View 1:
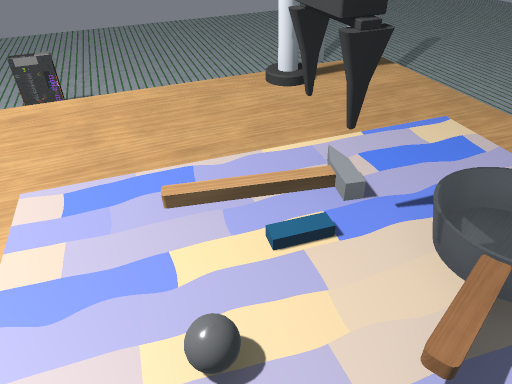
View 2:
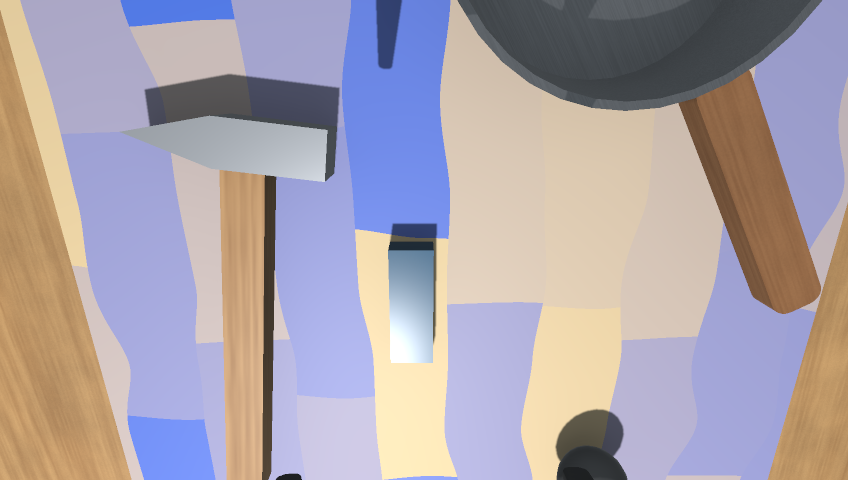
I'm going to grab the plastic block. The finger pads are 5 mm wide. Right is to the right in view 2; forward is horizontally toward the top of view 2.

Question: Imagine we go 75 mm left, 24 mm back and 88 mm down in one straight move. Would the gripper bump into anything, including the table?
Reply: No
